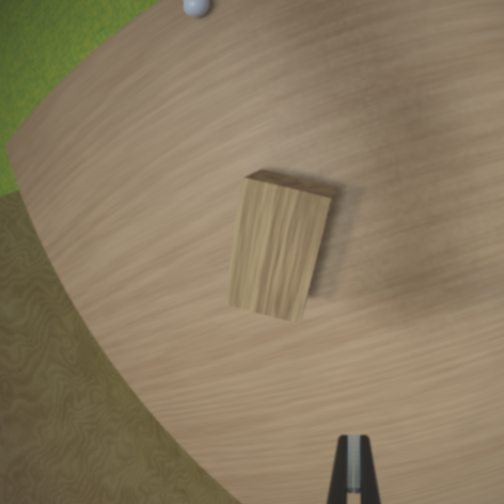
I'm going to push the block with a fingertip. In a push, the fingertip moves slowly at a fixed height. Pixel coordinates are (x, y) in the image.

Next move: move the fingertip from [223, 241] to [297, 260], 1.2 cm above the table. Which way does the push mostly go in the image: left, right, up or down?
right

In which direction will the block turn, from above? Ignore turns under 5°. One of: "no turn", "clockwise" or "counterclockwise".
counterclockwise
